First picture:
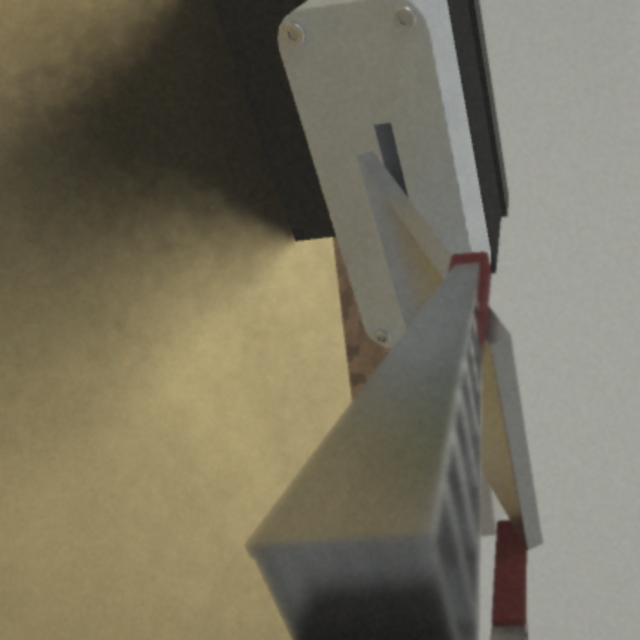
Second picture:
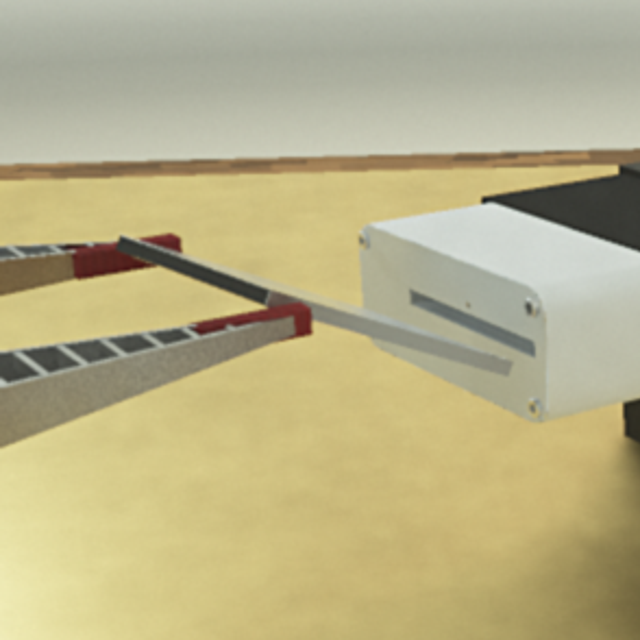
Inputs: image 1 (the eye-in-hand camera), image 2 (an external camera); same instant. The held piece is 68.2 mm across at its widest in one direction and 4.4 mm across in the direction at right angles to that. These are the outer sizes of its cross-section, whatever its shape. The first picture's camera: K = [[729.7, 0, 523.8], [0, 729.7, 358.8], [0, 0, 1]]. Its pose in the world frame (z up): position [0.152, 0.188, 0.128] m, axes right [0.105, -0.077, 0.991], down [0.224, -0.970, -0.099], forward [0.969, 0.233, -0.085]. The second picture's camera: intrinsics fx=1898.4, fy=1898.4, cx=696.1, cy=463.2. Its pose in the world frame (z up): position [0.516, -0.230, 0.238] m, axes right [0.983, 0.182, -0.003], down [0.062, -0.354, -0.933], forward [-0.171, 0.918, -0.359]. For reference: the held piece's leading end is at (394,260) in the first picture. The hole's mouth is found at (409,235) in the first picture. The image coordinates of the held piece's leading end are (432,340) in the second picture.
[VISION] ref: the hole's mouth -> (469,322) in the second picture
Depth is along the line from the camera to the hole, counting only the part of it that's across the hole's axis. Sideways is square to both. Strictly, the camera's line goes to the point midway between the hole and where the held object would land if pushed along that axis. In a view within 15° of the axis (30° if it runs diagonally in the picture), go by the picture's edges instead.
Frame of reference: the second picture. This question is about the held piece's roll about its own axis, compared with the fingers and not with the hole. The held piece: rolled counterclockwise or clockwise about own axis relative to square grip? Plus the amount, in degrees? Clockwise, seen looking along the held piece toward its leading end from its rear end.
Counterclockwise, 4 degrees
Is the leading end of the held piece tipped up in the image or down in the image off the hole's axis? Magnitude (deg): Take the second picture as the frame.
Down, 21 degrees
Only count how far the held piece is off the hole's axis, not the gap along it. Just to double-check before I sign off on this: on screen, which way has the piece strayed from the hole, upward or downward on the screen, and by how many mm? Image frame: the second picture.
Downward, 3 mm
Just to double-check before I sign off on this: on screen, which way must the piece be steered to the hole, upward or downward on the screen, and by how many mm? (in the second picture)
Upward, 3 mm
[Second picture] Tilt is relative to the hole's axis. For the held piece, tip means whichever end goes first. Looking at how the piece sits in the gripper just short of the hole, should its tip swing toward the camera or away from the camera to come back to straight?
Its tip should swing 17° toward the camera.
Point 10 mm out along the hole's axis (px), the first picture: (404,250)
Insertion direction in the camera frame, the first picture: [0.01, -0.58, 0.82]
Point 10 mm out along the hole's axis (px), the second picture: (439,328)
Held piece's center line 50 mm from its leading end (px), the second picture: (297,300)
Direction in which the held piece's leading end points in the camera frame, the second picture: [0.61, 0.16, 0.77]
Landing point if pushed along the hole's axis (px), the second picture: (472,332)
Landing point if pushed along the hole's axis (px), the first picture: (400,240)
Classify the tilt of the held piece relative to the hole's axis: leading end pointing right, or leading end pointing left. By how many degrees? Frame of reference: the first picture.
Left, 27 degrees
